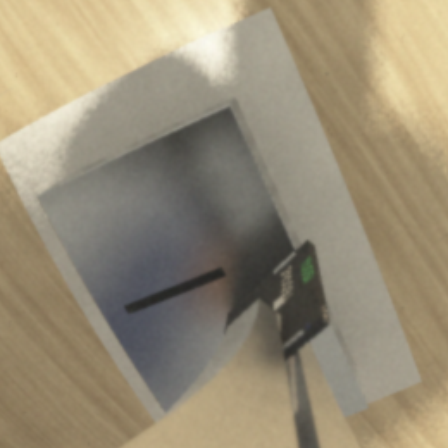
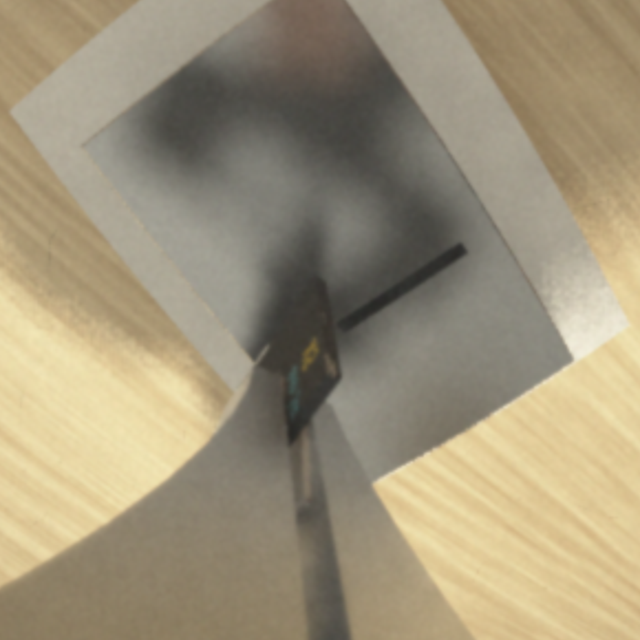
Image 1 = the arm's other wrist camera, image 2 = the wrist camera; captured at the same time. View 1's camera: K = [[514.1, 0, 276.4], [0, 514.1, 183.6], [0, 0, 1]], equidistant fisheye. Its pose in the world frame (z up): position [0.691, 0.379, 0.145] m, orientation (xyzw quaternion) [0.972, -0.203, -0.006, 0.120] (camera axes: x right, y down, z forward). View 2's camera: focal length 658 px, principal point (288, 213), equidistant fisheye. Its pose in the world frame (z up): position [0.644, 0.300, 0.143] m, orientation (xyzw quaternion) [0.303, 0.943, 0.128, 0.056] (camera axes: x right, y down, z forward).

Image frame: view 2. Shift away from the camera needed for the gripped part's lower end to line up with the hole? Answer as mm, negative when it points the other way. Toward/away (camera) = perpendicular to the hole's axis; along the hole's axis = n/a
-5.2
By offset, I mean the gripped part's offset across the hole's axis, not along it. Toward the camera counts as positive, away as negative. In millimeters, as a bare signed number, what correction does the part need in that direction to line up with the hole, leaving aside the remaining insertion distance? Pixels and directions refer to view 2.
5.2
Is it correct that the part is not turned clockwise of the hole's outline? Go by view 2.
Yes
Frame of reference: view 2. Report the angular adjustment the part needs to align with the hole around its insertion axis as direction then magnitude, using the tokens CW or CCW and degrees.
CW 22.2
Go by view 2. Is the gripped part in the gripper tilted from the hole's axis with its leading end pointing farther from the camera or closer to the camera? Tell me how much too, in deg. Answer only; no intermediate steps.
1.2 deg farther
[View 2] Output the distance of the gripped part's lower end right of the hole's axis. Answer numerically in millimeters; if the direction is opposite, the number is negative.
-20.4
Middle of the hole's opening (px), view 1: (173, 291)
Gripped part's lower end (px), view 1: (270, 280)
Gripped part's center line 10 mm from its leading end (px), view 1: (269, 302)
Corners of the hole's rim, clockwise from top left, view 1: (123, 305), (221, 266), (226, 276), (128, 314)
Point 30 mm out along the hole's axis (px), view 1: (147, 369)
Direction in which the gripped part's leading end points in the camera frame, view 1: [0.00, -0.25, 0.97]
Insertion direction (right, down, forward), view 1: [-0.04, -0.24, 0.97]
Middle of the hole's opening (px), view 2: (401, 288)
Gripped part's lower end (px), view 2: (280, 336)
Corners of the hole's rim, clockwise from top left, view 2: (335, 323), (461, 241), (468, 252), (343, 333)
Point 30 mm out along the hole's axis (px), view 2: (434, 383)
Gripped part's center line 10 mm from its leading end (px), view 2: (279, 364)
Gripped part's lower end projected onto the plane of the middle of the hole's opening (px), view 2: (280, 331)
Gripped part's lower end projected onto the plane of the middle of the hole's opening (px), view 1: (269, 277)
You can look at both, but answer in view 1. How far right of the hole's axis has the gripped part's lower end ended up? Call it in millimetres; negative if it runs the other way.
19.9
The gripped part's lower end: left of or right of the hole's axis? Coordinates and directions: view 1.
Right
